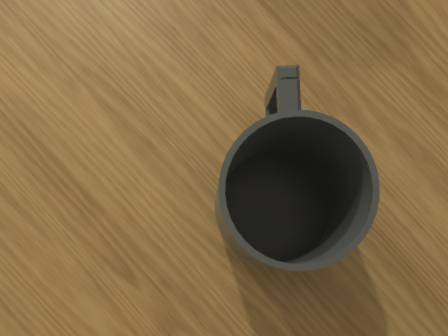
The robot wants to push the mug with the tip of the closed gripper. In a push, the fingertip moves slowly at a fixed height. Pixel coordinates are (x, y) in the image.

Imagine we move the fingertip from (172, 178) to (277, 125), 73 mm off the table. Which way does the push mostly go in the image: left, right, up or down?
right

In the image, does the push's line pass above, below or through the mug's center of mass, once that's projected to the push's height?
Above it

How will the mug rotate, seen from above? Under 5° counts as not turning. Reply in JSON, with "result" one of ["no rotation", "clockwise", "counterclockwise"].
{"result": "clockwise"}
